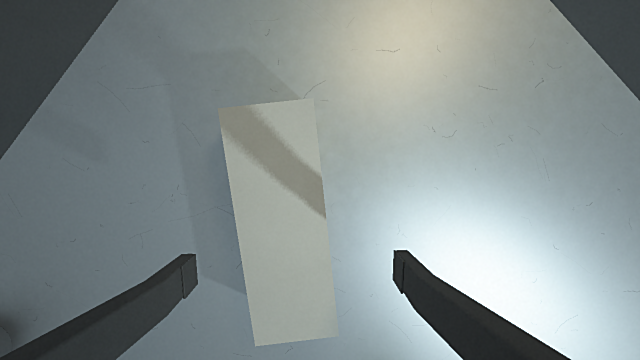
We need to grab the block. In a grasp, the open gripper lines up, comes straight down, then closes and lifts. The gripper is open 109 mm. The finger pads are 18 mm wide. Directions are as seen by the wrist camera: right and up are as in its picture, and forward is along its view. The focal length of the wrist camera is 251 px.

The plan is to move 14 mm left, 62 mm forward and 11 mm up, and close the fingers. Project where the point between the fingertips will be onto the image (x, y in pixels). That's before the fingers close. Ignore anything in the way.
(285, 226)

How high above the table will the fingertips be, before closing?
16 mm

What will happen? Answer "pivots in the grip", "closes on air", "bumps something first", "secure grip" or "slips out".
secure grip

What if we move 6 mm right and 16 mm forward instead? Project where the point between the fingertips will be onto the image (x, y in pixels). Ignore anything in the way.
(308, 257)

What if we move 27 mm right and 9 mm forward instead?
(342, 261)

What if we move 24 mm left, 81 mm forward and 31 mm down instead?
(277, 269)

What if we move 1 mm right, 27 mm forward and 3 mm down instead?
(302, 257)
